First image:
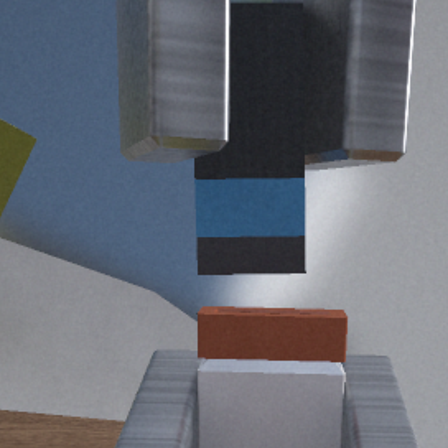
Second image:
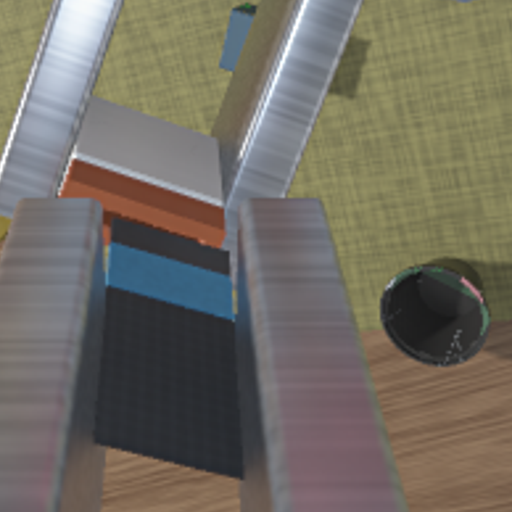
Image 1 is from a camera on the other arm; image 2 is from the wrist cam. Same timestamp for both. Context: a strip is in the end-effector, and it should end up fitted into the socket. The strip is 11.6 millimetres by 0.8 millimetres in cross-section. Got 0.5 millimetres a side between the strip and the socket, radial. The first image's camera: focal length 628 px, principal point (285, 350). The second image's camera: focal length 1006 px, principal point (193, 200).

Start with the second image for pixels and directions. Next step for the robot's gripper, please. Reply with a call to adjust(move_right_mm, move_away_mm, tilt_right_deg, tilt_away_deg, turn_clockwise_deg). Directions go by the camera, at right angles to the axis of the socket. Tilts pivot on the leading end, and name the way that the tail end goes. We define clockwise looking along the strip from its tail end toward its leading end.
adjust(-3.1, 1.8, -1, -6, 0)
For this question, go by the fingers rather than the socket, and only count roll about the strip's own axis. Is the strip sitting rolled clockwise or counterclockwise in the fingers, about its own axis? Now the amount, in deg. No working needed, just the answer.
clockwise, 20°
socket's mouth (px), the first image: (273, 311)
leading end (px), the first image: (252, 274)
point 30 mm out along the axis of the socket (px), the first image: (280, 24)
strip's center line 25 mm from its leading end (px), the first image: (246, 29)
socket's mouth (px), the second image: (139, 229)
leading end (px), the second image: (170, 237)
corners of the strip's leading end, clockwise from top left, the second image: (113, 216), (229, 251), (226, 257), (110, 223)
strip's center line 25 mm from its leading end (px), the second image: (170, 434)
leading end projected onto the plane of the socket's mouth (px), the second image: (170, 214)
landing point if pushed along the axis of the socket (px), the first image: (251, 315)
